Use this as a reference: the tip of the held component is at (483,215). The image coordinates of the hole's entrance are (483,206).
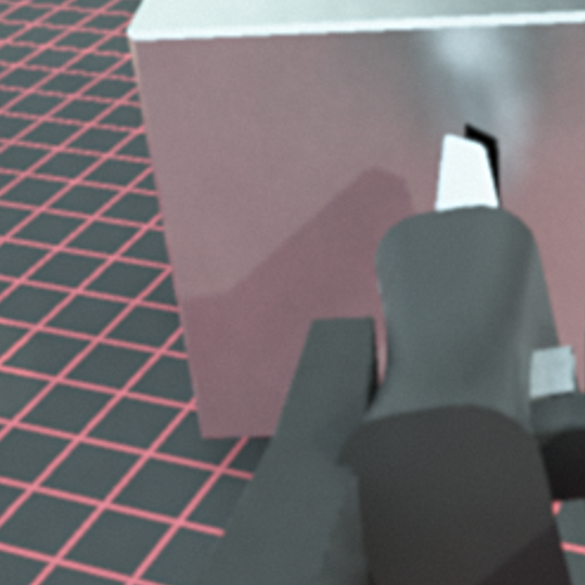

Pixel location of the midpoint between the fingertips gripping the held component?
(483,404)
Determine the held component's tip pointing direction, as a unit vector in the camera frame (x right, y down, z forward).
[0.07, -0.58, 0.82]
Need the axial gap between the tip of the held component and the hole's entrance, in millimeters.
11.1 mm
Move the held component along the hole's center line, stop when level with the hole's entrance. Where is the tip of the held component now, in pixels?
(482,172)
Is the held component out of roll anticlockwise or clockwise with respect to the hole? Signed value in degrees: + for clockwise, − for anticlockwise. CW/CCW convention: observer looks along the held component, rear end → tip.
-11
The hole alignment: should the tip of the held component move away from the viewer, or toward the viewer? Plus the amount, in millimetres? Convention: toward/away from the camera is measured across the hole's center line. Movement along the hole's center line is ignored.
away, 4.8 mm
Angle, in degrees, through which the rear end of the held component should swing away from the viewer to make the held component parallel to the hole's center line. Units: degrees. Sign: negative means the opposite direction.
0
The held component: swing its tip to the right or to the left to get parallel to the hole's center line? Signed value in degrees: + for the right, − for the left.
-2
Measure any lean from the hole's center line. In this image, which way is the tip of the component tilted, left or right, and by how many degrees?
Right, 2 degrees
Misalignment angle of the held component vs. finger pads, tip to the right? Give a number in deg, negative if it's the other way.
3
